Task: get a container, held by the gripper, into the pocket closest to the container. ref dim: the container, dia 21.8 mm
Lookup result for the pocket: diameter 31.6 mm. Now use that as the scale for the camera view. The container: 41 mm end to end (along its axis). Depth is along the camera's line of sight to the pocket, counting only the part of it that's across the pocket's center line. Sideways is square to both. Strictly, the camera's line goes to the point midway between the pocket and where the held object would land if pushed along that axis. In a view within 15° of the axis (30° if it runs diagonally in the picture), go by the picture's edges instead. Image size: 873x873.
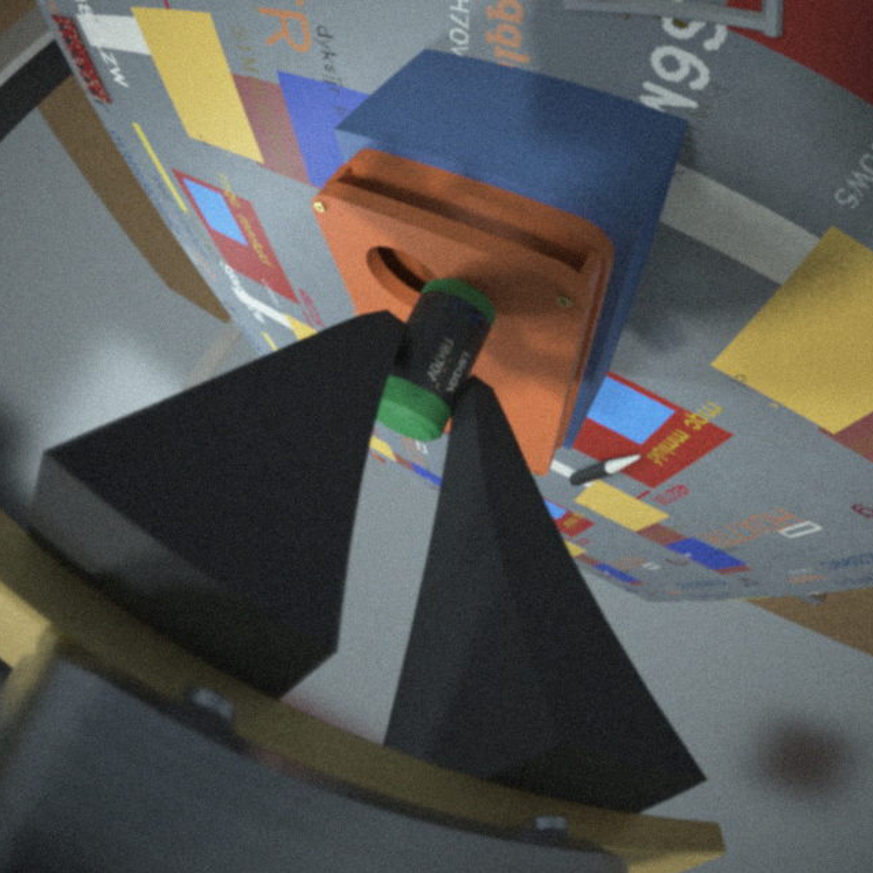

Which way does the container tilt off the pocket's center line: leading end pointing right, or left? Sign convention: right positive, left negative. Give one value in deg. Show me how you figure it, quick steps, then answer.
Leading end at (462, 298)
30 mm back along its center line: (417, 389)
If it were straight, that would be at (406, 383)
The difference has a component of 12.0 px right
At about 3.83 px/mm, that's 12.0 / 3.83 = 3.1 mm
Its rear end leans asin(3.1 / 30) = 6° that way, so its leading end points left
Answer: -6
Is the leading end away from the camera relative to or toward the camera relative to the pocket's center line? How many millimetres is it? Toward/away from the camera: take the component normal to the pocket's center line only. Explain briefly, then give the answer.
Leading end at (462, 298), pocket at (407, 281)
Gap along the axis ≈ 2.6 mm
Pushed straight in, it lands at (467, 291)
Its miss has a component of 26.4 px toward the camera
Scale that way ≈ 1.51 px/mm
Offset = 26.4 / 1.51 = 17.5 mm
Answer: toward, 17.5 mm
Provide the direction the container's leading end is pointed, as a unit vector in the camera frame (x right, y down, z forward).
[0.38, -0.84, 0.38]
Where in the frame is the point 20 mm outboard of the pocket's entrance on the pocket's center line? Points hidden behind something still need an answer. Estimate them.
(371, 331)
